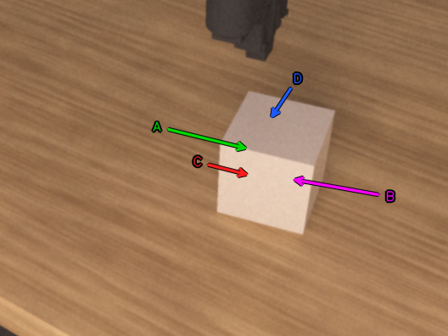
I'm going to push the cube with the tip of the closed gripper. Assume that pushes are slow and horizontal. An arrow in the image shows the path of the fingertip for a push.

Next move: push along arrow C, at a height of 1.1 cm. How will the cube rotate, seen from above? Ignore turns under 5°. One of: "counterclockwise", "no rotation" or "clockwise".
no rotation
